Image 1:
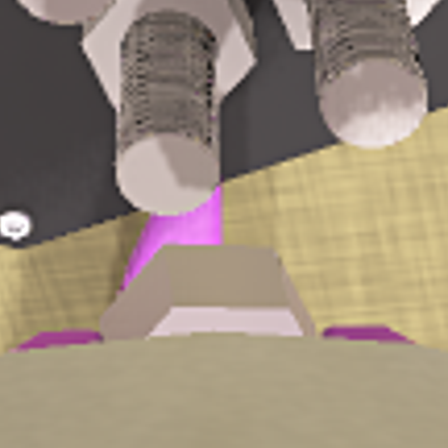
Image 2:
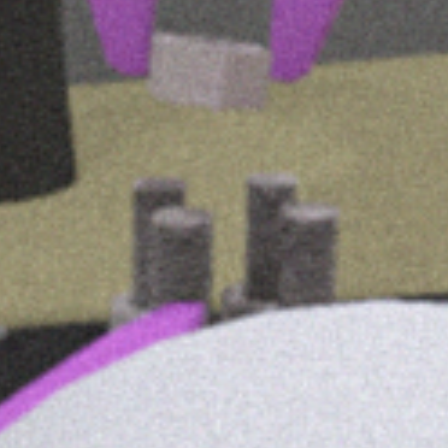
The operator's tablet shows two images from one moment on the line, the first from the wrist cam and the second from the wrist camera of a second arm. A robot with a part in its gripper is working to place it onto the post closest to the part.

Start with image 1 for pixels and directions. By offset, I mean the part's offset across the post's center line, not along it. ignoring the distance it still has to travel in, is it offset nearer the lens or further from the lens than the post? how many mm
further from the lens, 2 mm
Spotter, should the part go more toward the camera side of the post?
Yes
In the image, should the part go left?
Yes
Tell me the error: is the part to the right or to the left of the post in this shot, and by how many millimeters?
To the right, 4 millimeters
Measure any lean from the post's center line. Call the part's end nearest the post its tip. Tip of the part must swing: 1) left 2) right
2
